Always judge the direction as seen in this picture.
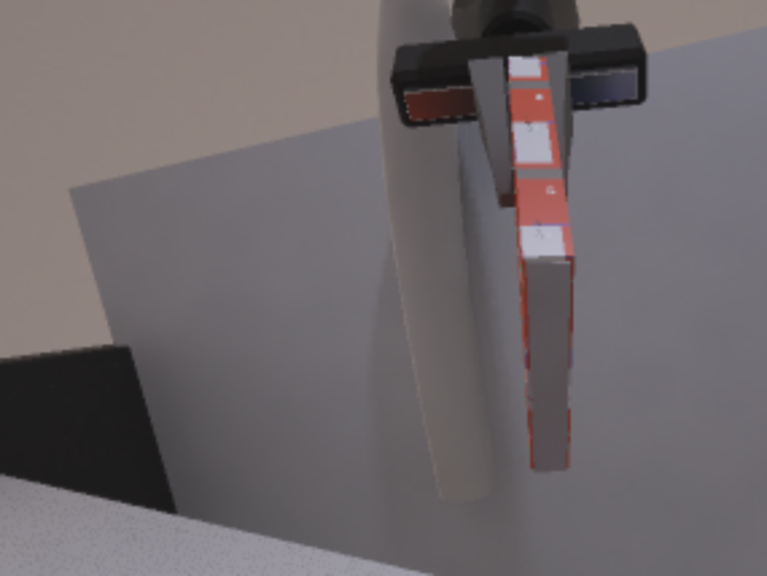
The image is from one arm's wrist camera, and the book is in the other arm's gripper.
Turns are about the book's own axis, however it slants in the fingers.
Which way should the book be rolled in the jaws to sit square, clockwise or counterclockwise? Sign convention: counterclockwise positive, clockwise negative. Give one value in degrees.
6
